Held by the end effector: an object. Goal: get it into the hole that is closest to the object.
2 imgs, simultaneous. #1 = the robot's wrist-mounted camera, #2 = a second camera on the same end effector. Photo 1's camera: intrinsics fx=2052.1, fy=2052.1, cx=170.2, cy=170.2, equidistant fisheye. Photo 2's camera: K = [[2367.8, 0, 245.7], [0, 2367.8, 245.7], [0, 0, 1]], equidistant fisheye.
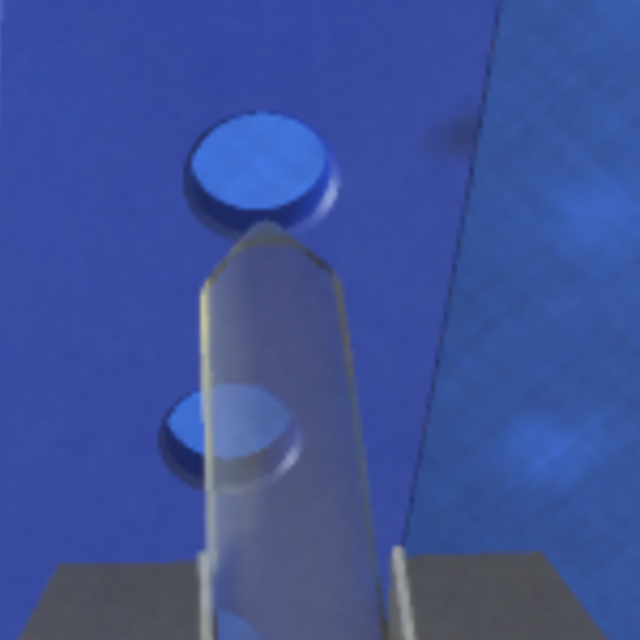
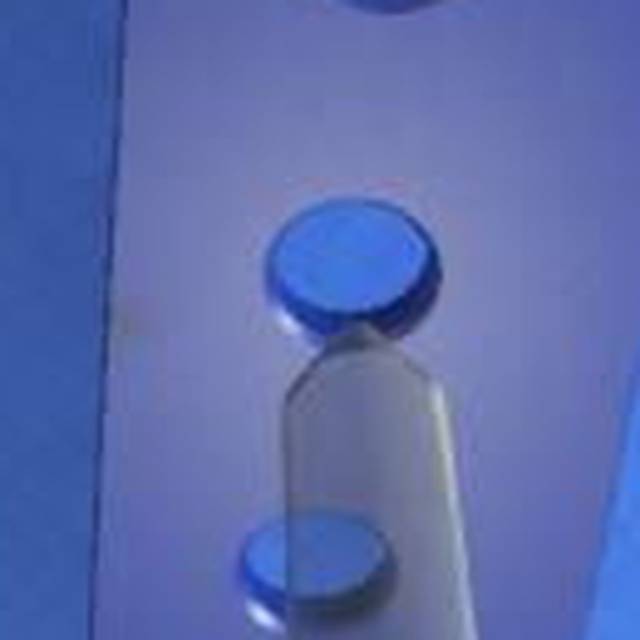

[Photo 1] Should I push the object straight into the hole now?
Yes. It's lined up and straight, so slide it straight in.
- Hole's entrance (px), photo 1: [260, 179]
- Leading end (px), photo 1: [266, 235]
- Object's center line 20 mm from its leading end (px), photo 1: [279, 395]
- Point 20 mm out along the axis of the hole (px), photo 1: [273, 326]
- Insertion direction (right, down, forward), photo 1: [-0.01, -0.51, 0.86]
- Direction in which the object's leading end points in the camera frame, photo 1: [-0.01, -0.51, 0.86]
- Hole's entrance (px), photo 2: [352, 277]
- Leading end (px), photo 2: [356, 338]
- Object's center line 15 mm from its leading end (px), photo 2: [367, 473]
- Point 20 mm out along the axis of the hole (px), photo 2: [366, 447]
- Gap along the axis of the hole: 0.0079 m
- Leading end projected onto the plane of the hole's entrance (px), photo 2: [351, 275]
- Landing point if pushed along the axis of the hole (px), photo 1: [261, 180]
